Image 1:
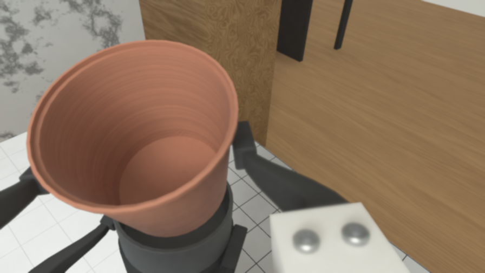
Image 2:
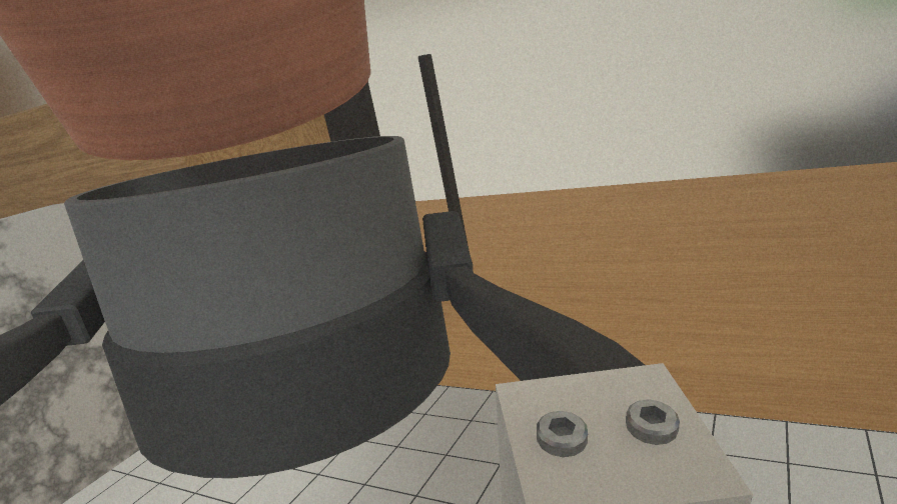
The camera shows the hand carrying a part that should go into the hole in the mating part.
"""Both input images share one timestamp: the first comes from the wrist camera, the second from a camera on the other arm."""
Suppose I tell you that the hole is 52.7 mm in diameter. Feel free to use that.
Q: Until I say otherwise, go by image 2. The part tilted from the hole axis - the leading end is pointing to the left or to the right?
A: right

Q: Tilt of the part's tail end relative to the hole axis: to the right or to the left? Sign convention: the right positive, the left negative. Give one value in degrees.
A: -5.1

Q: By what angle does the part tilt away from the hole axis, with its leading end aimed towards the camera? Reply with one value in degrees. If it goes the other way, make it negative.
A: -18.6

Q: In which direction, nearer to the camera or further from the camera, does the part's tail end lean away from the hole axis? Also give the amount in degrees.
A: 18.6° nearer
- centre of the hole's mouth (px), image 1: (174,198)
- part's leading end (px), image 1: (172,181)
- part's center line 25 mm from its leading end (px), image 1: (158,155)
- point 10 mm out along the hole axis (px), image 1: (173,184)
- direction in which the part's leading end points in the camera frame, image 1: [0.03, 0.52, 0.85]
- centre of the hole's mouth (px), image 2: (246,163)
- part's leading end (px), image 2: (229,94)
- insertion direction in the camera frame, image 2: [0.16, 0.95, 0.27]
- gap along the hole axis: 12.0 mm
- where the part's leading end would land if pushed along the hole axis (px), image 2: (246,163)
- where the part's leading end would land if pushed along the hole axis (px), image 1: (174,198)
